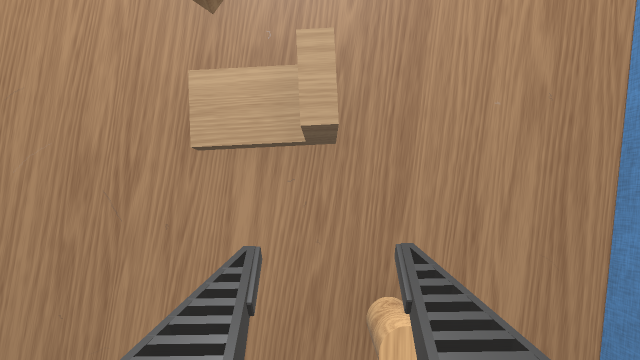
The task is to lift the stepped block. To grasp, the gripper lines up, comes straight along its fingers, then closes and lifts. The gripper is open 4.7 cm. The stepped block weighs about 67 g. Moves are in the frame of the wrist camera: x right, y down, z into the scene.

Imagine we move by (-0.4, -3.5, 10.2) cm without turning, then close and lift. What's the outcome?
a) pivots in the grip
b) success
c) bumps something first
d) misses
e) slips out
d

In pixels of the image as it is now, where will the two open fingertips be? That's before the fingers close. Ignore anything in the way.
(277, 163) and (357, 161)

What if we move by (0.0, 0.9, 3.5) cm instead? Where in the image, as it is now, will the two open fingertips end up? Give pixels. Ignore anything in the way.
(272, 259) and (380, 257)

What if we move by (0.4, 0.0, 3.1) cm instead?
(280, 239) and (390, 237)

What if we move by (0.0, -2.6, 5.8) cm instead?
(277, 179) and (374, 177)

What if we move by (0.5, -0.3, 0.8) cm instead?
(278, 240) and (404, 238)

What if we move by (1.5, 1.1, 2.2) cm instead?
(306, 271) and (422, 269)

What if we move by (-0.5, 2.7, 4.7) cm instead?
(265, 294) and (367, 292)

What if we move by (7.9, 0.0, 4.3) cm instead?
(449, 236) and (554, 234)
